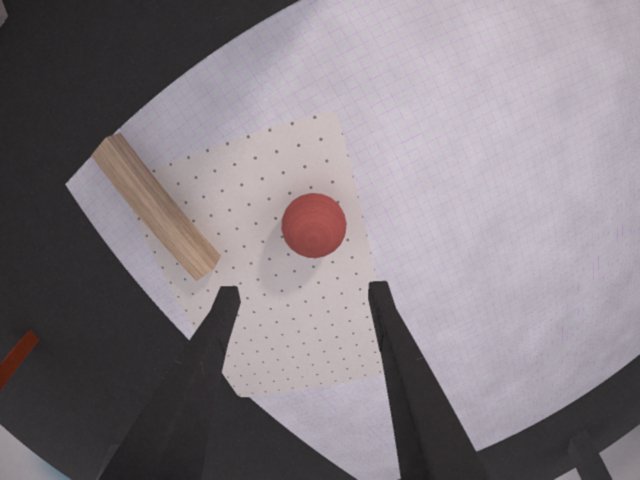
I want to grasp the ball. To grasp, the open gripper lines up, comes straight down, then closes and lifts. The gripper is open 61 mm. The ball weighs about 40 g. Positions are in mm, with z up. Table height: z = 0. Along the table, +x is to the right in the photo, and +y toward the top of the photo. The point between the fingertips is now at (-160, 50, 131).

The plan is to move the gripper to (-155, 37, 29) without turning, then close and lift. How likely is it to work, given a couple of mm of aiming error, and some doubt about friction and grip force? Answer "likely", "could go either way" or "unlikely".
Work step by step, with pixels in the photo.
Open fingertips: (275, 230) and (355, 227)
Their height above the table: 29 mm
Way in: clear.
The fingers overlap it by 21 mm from their tips.
Width at the pads: 48 mm
Once gripped, the pads press on it about 10° from head-on.
Weight: about 40 g
Center of mass: (313, 225), 1 mm horizontally from the middle of where it's gripped
The pads can hold that.
Answer: likely
